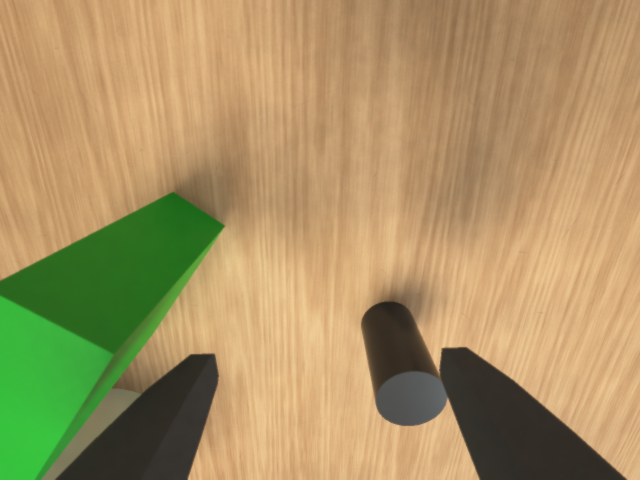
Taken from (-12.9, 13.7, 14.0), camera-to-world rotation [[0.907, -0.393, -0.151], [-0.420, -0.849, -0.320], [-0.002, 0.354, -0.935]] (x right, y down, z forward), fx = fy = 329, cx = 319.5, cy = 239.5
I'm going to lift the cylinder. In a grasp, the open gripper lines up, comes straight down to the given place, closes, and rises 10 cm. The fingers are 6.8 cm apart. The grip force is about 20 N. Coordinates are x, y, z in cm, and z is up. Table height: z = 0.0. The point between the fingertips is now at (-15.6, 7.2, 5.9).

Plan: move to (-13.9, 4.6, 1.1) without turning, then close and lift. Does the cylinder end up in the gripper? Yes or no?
Yes

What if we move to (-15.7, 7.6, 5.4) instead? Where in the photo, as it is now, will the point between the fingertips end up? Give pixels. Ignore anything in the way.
(319, 342)

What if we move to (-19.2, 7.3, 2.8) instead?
(245, 336)
